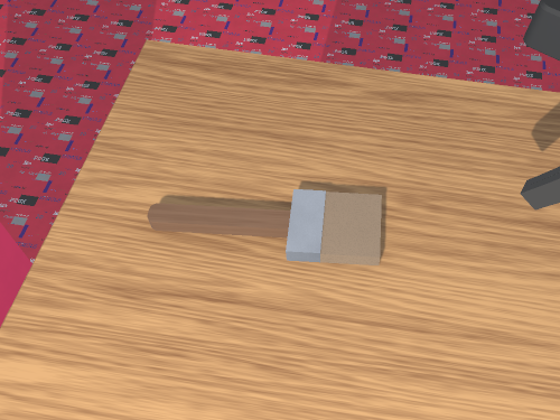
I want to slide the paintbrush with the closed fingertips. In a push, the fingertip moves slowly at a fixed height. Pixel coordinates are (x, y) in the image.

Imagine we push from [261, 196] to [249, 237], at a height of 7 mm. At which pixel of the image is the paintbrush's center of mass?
[294, 224]

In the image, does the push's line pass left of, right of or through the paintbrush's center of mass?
Left of it

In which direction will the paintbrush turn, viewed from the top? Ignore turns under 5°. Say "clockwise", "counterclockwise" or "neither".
counterclockwise
